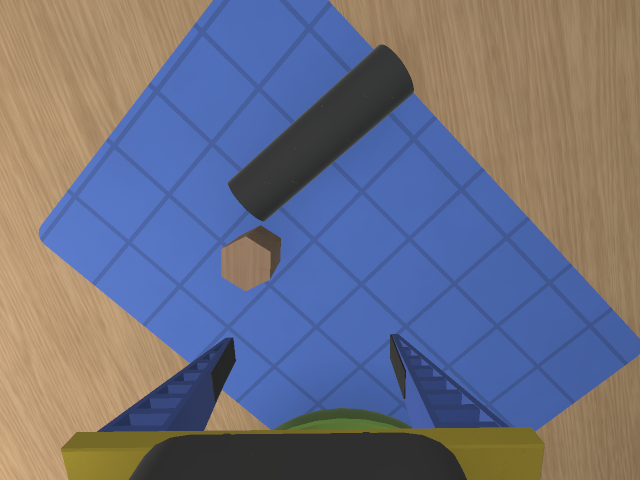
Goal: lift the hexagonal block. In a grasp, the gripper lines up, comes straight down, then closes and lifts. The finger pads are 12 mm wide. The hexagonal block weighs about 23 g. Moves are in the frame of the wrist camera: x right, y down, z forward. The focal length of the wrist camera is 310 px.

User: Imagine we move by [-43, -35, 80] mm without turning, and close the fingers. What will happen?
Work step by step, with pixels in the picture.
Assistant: Open fingertips: [205, 259] and [303, 257]
Their height above the table: 23 mm
Way in: clear.
The fingers overlap it by 21 mm from their tips.
Width at the pads: 32 mm
Once gripped, the pads press on it about 5° from head-on.
Weight: about 23 g
Center of mass: [253, 255], 2 mm horizontally from the middle of where it's gripped
The pads can hold that.
Answer: It's held firmly, and lifts cleanly.
